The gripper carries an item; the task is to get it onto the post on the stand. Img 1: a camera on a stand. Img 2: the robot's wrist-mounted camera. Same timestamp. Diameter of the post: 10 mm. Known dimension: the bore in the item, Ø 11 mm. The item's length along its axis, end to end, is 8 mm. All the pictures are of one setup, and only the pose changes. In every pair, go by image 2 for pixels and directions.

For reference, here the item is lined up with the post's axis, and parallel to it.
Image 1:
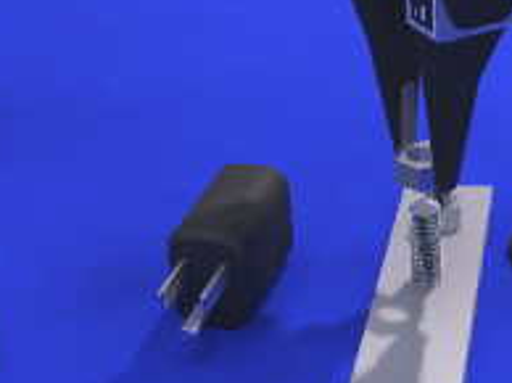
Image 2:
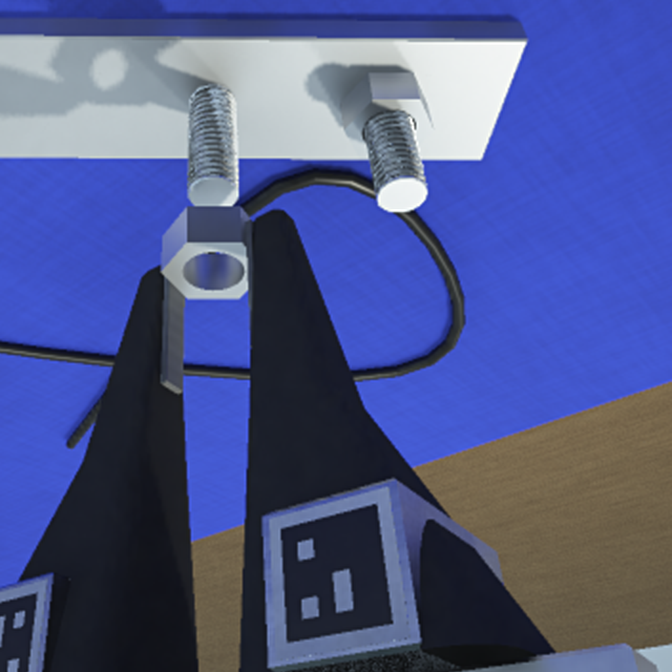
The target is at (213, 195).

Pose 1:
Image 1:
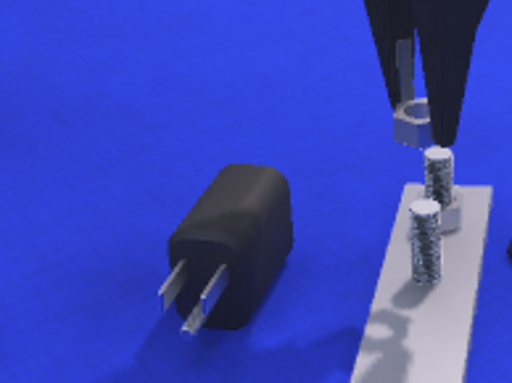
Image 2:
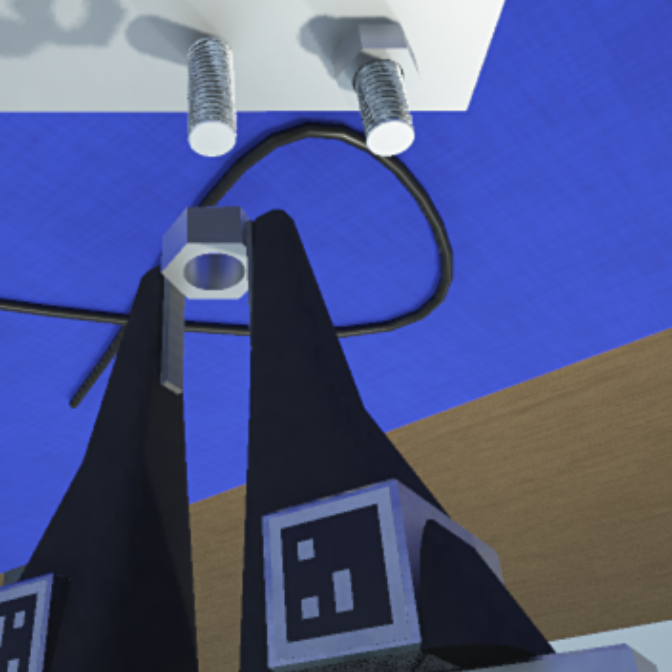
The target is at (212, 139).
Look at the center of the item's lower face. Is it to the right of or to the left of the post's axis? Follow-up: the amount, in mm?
0.2 mm left
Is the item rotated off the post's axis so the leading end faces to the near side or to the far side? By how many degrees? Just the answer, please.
0 degrees
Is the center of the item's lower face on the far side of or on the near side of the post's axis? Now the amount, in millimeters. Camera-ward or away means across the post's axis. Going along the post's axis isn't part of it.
0.3 mm to the near side
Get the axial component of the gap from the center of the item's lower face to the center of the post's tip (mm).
25.0

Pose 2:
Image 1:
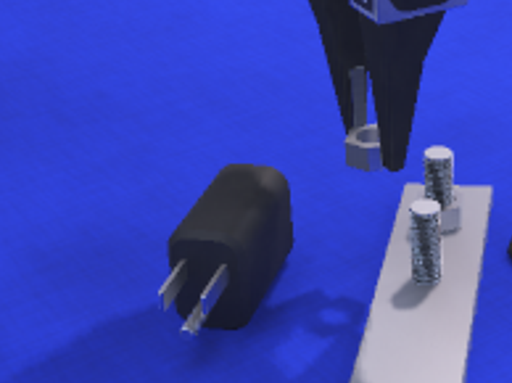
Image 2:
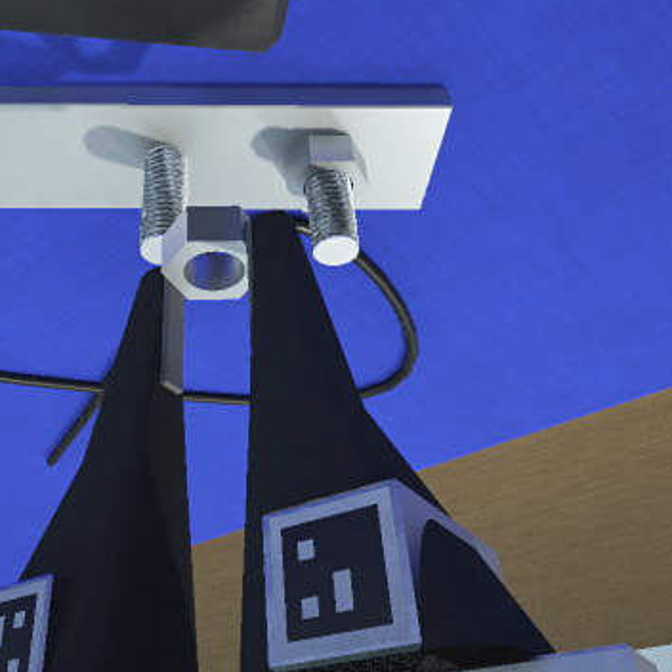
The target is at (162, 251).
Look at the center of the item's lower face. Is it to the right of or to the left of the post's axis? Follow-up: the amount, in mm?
9.5 mm right
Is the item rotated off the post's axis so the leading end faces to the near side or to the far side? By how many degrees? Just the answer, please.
1 degree to the far side
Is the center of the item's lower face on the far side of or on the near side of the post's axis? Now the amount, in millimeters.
17.5 mm to the near side
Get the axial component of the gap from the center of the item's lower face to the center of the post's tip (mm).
10.5

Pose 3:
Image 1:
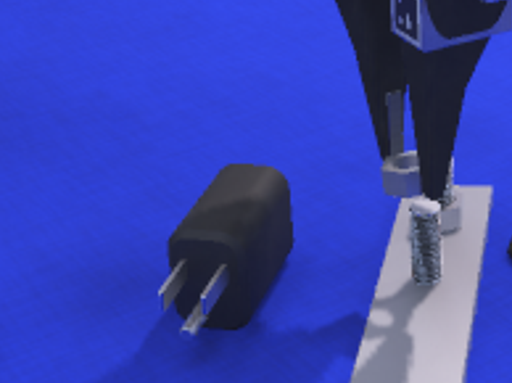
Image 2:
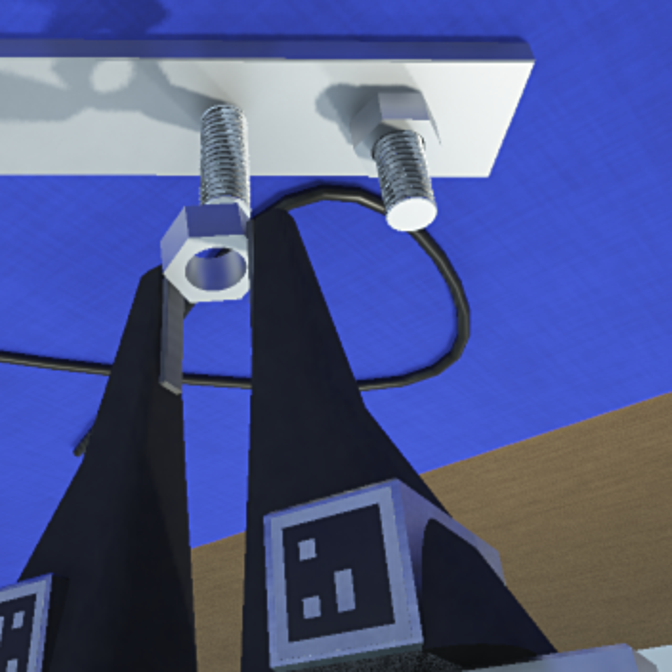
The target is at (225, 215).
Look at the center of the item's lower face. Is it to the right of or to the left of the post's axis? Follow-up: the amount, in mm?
2.8 mm left
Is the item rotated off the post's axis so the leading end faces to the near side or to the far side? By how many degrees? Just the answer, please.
6 degrees to the far side
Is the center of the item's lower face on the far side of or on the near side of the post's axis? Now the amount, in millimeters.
3.4 mm to the near side
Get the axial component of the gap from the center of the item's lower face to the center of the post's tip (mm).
8.4
